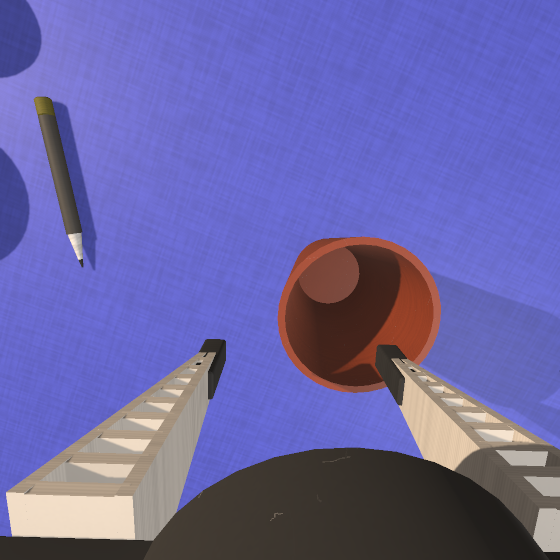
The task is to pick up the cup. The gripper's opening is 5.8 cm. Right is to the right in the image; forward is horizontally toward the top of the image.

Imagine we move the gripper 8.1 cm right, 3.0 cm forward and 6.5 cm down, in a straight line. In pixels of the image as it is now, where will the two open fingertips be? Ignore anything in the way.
(389, 251) and (495, 255)

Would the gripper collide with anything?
Yes.
